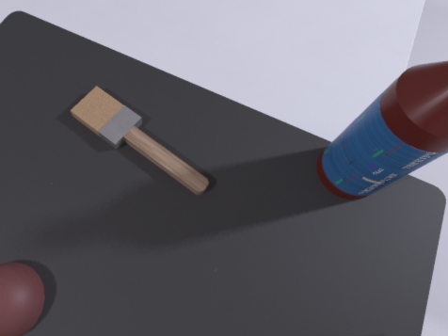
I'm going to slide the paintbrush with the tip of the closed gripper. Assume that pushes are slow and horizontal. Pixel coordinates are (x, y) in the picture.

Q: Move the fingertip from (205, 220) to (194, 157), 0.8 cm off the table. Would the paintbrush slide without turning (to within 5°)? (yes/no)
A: no
